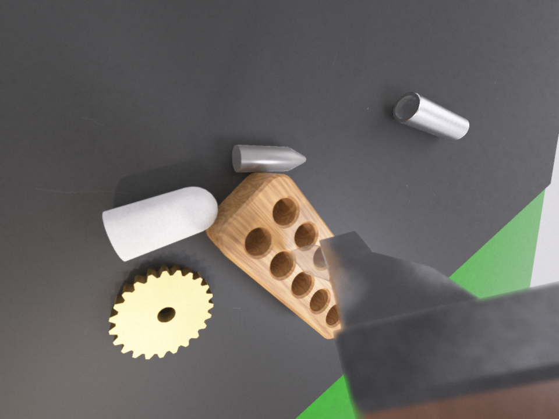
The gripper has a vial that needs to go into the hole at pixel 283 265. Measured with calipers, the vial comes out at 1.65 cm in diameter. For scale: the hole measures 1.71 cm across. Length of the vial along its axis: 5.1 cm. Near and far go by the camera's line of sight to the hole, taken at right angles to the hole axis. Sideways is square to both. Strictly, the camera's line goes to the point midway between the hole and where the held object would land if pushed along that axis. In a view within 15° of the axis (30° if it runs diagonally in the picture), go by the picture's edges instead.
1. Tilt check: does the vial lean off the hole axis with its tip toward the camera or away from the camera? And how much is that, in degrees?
5 degrees toward
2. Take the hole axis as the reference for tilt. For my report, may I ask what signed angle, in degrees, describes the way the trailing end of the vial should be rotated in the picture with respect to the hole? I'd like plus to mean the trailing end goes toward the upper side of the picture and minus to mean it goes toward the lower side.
-11°
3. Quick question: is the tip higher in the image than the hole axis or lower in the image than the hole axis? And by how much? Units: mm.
8.7 mm higher
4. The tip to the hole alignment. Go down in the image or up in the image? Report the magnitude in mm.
8.7 mm down
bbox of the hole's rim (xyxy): [271, 251, 294, 278]
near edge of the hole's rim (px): [273, 259]
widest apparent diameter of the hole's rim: 28 px
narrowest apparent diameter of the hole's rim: 21 px
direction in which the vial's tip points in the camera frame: [-0.66, -0.05, 0.75]
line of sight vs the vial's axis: 47 degrees
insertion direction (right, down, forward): [-0.51, -0.16, 0.85]
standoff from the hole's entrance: 4.2 mm
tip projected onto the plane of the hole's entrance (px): [288, 251]
